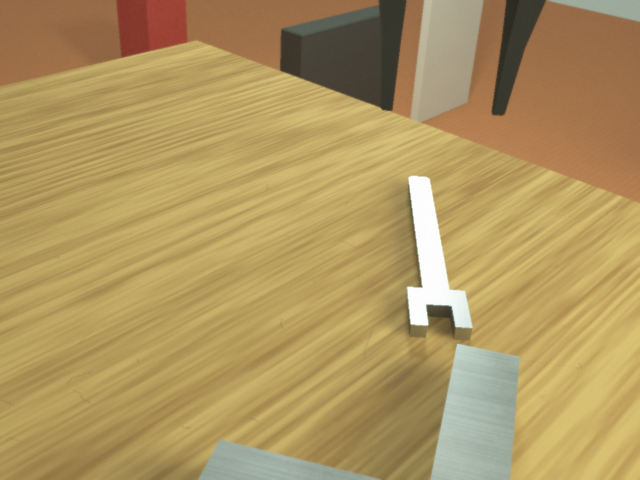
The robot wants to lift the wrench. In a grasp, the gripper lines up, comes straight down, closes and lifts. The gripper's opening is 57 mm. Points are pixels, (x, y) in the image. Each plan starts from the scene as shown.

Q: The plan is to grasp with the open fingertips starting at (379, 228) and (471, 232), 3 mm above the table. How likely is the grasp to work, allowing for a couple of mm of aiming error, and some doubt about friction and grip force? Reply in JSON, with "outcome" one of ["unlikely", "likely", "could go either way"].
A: {"outcome": "likely"}

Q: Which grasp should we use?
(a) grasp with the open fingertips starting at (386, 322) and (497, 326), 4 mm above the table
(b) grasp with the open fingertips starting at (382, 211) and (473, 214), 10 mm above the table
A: (a)

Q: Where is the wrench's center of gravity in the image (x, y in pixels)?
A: (428, 252)

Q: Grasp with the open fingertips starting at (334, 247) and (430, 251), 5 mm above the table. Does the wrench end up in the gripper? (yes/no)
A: no

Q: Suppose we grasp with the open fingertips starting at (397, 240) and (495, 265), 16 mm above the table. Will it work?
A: No.
